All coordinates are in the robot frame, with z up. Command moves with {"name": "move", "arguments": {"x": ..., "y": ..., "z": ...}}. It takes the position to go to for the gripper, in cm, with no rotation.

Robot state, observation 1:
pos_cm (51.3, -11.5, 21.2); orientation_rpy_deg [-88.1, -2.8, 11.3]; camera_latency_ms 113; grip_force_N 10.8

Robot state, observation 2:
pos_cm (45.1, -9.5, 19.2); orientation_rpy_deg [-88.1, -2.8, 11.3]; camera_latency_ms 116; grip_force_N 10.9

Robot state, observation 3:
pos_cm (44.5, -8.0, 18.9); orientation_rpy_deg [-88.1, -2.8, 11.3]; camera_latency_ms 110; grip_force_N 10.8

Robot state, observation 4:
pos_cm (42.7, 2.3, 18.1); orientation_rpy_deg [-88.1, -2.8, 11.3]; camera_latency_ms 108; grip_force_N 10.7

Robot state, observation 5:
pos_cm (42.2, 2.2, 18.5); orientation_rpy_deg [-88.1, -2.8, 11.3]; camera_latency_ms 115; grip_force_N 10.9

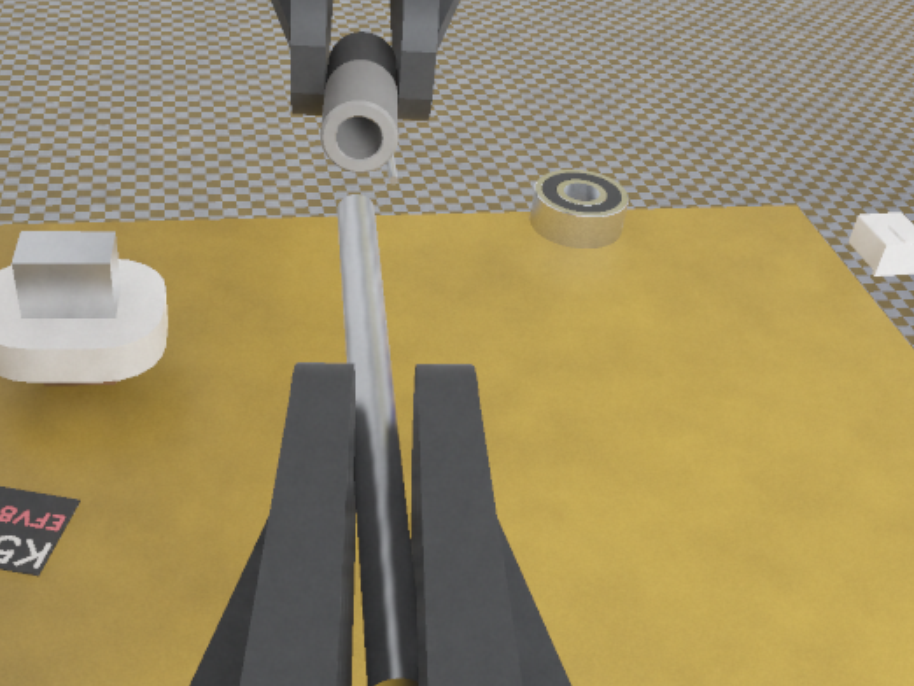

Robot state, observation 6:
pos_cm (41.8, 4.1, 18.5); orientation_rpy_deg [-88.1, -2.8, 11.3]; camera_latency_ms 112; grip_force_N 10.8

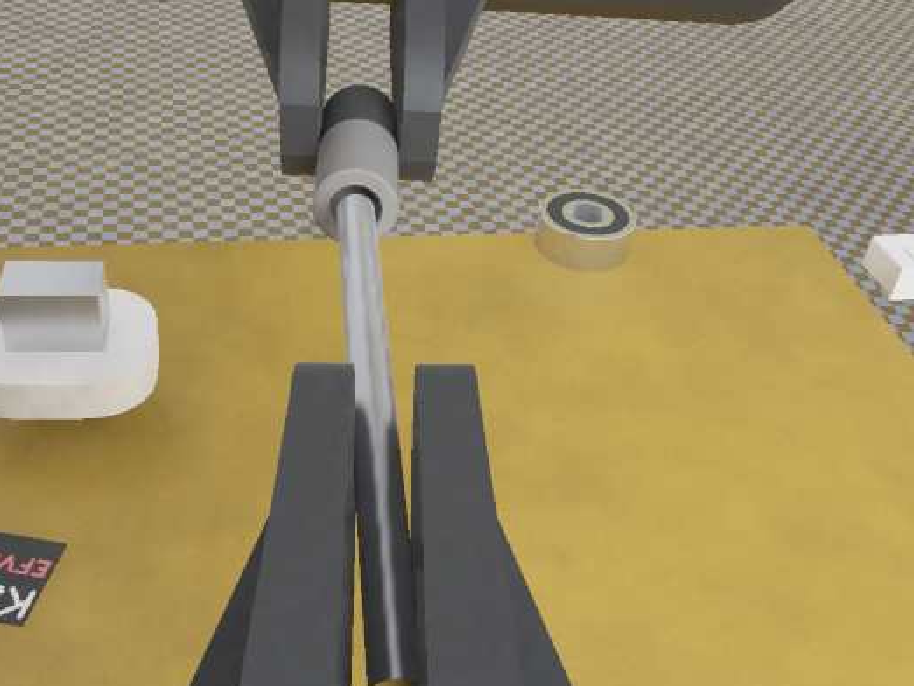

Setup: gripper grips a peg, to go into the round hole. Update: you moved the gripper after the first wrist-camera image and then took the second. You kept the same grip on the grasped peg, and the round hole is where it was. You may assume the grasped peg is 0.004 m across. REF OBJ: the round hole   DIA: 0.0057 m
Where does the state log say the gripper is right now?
(41.8, 4.1, 18.5)

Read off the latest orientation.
[-88.1, -2.8, 11.3]

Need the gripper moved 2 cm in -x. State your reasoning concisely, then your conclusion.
Now at (41.8, 4.1, 18.5)
Move by (-2.0, 0.0, 0.0)
x: 41.8 - 2.0 = 39.8
y: 4.1 + 0.0 = 4.1
z: 18.5 + 0.0 = 18.5
So: {"name": "move", "arguments": {"x": 39.8, "y": 4.1, "z": 18.5}}
